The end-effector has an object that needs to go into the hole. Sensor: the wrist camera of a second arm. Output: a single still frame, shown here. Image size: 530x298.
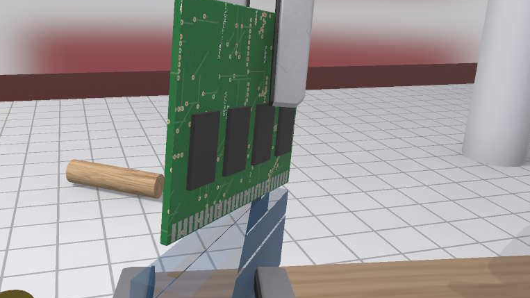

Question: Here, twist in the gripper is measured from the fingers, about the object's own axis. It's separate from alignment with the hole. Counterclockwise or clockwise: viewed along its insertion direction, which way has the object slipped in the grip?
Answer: It has slipped clockwise in the grip.

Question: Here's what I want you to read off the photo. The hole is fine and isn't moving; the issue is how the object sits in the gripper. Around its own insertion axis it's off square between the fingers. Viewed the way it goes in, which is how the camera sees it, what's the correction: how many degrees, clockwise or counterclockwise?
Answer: 27 degrees counterclockwise

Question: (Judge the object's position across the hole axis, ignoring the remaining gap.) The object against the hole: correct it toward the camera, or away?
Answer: toward the camera

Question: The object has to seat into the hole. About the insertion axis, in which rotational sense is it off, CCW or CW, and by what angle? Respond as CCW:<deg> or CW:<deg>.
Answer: CW:9

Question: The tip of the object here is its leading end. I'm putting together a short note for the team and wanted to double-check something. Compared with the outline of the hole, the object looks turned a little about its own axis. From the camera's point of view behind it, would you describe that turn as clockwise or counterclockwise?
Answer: Clockwise

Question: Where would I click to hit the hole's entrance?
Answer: (230, 222)

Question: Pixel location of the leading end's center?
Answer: (237, 207)

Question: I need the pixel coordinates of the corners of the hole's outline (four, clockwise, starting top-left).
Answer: (167, 274), (261, 189), (269, 190), (178, 277)

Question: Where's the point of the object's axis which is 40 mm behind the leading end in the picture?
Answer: (252, 37)

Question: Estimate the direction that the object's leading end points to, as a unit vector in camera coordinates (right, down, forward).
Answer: [-0.07, 0.98, 0.19]

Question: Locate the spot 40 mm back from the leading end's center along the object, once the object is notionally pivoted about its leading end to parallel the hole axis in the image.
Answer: (252, 37)

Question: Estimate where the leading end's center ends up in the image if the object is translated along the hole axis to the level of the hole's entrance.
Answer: (237, 212)
